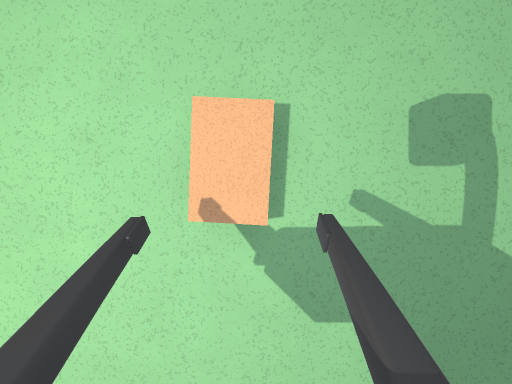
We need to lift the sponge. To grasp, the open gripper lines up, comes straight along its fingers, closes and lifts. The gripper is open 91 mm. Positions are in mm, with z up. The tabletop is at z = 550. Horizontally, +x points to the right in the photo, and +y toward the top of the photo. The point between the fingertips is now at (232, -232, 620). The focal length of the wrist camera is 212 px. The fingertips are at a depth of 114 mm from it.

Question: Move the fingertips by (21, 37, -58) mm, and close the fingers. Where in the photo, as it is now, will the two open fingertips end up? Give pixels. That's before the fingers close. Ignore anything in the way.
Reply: (210, 163) and (324, 160)

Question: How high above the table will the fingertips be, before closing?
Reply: 12 mm

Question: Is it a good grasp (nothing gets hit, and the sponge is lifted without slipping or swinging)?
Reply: No
